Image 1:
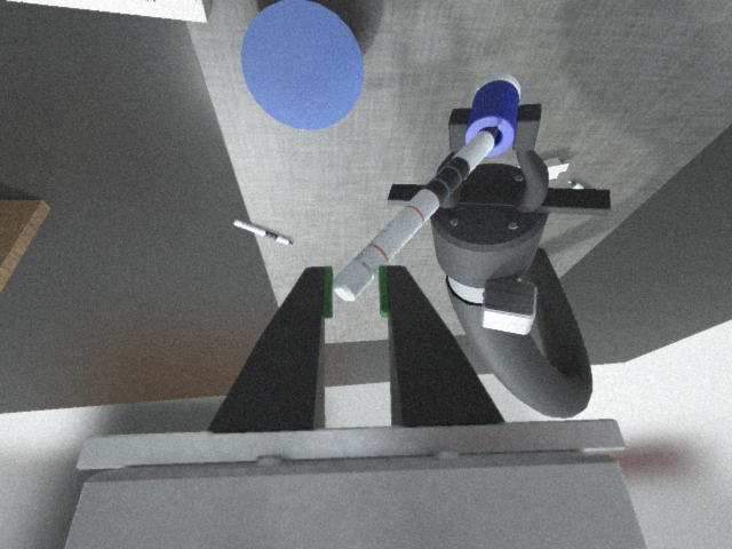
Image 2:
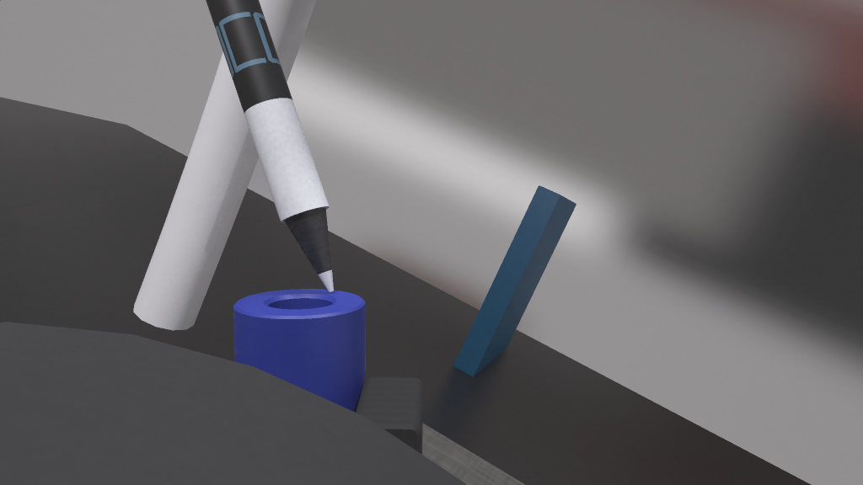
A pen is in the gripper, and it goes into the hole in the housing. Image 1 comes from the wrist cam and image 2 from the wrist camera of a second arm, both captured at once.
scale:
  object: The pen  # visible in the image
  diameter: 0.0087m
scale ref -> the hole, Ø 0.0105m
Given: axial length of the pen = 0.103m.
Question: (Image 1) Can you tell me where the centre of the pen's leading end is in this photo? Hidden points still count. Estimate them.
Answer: [499, 124]
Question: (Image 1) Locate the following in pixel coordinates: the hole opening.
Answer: [488, 138]
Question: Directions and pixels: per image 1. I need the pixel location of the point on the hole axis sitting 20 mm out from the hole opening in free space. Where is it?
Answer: [483, 168]
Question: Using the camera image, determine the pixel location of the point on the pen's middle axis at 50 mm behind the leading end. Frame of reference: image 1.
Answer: [437, 190]
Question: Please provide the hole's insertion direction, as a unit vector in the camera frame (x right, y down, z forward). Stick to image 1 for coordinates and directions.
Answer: [0.30, -0.84, 0.45]
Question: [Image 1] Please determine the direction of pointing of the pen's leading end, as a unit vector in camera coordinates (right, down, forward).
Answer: [0.62, -0.67, 0.41]
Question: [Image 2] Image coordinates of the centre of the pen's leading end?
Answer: [331, 291]
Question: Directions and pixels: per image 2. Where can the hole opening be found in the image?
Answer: [300, 301]
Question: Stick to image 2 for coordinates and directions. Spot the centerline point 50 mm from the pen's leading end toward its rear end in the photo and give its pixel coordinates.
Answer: [240, 22]
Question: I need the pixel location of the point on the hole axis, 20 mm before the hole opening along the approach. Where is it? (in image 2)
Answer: [299, 178]
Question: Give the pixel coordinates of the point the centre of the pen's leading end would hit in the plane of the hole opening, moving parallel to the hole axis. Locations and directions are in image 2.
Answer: [331, 293]
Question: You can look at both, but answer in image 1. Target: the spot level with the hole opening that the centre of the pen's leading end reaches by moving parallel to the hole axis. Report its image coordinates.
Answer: [499, 124]
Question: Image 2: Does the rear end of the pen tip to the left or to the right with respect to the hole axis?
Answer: Left
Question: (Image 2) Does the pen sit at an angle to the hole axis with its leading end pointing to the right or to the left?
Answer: Right
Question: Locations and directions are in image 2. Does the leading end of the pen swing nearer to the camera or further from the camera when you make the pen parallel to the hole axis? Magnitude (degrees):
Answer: Further, 12.0°
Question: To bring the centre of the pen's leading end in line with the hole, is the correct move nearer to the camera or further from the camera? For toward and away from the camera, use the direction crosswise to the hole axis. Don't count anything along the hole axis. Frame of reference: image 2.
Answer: Nearer
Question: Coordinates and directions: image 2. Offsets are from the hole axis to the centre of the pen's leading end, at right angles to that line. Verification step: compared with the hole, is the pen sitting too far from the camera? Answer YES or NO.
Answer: YES
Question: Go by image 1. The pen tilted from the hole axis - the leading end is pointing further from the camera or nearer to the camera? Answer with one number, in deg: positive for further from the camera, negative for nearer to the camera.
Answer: 6.7
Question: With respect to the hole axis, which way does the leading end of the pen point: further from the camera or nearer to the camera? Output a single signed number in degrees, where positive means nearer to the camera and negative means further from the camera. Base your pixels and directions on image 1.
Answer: -6.7
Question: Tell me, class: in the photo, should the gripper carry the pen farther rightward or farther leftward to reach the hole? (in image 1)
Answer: It should carry it farther leftward.
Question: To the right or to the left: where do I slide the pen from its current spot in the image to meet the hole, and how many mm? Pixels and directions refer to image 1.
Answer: To the left, 3.4 mm
